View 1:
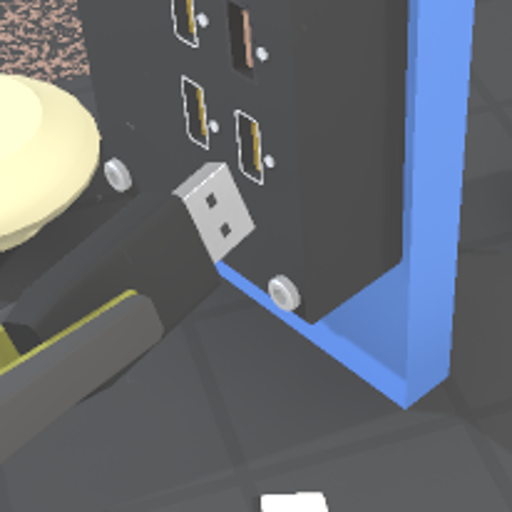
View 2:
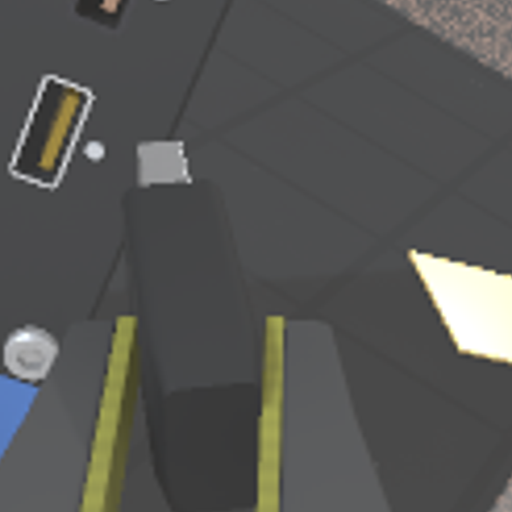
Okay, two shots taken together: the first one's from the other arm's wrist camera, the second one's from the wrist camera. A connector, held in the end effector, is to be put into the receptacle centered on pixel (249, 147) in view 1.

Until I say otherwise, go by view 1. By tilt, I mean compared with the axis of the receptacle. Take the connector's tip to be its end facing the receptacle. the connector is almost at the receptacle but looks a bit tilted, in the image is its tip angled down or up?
its tip is angled up.

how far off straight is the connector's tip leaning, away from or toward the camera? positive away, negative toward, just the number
+7°

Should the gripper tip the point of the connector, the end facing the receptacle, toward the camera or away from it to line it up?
Toward the camera

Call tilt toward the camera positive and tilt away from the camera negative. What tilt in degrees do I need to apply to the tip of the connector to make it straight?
+7°

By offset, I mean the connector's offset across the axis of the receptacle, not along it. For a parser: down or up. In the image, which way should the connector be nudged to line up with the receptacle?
up

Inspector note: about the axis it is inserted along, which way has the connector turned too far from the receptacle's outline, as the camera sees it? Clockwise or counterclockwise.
counterclockwise

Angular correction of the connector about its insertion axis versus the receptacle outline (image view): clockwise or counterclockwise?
clockwise

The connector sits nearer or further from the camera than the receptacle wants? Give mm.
Nearer, 12.3 mm.
